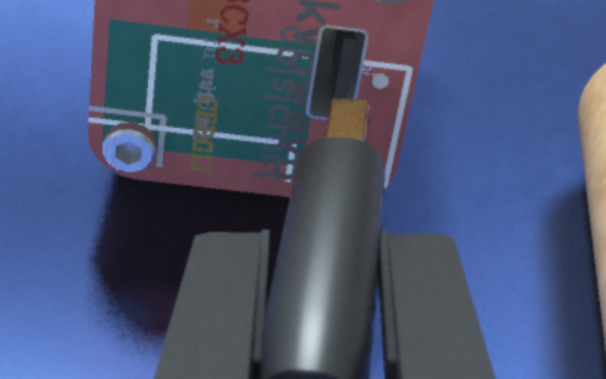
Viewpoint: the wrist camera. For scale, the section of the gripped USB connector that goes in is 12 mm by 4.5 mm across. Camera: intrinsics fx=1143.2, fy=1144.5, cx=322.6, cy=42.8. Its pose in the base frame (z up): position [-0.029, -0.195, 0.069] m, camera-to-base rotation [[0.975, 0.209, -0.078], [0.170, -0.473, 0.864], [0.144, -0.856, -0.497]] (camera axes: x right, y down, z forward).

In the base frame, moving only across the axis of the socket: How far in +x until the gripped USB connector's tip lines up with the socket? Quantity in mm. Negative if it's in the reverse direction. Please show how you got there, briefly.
Move right ≈ -1.4 mm, along [0.97, 0.17, 0.18]
Move away from the camera ≈ -4.9 mm, along [0.17, 0.03, -0.98]
x: -1.4 × 0.97 + -4.9 × 0.17 = -2.2 mm
Answer: -2.2

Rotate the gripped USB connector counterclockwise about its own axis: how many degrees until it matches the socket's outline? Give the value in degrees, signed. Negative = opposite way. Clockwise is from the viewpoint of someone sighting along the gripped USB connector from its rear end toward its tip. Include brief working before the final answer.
Across its tip, its midline runs from (331, 139) to (368, 141)
Matched to the socket, that would run from (331, 137) to (368, 143)
So it's rolled about 8° counterclockwise
Answer: -8

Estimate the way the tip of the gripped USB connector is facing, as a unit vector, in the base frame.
[-0.07, 1.00, 0.00]

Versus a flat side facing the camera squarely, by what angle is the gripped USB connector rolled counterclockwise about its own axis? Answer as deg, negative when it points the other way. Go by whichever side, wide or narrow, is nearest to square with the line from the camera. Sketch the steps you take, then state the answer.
Across its tip, its midline runs from (331, 139) to (368, 141)
Square to the camera, that would run from (331, 137) to (368, 143)
So it's rolled about 6° counterclockwise
Answer: +6

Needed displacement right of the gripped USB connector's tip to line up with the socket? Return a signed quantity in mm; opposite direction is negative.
-1.4

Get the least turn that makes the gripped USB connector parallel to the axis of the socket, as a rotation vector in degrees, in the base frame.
[0, 0, 6]

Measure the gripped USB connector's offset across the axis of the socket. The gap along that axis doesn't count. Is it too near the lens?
No

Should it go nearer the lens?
Yes

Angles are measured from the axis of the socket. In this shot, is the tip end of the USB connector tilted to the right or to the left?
It's tilted to the right.

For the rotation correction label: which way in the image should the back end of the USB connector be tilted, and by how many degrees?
Right, 6°

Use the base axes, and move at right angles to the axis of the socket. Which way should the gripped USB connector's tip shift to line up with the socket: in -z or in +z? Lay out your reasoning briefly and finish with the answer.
Move right ≈ -1.4 mm, along [0.97, 0.17, 0.18]
Move away from the camera ≈ -4.9 mm, along [0.17, 0.03, -0.98]
z: -1.4 × 0.18 + -4.9 × -0.98 = 4.6 mm
Answer: +z

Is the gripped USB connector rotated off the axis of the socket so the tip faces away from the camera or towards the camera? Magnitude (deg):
1 degree away
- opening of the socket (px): (336, 74)
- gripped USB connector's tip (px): (349, 140)
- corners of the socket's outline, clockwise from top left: (322, 27), (366, 32), (349, 119), (308, 114)
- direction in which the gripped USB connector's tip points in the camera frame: [0.10, -0.49, 0.87]
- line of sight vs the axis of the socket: 32 degrees

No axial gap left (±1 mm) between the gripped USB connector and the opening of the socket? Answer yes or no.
no
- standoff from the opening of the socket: 7.1 mm
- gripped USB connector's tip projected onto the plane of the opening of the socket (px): (348, 107)
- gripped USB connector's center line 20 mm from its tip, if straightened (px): (353, 250)
